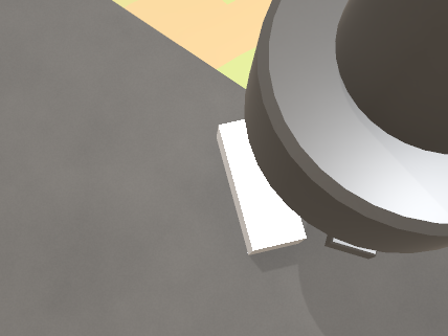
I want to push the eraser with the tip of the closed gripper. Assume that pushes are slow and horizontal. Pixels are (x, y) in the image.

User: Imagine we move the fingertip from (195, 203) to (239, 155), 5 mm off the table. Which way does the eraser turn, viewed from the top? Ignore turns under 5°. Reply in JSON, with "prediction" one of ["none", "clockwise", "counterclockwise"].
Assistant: {"prediction": "clockwise"}
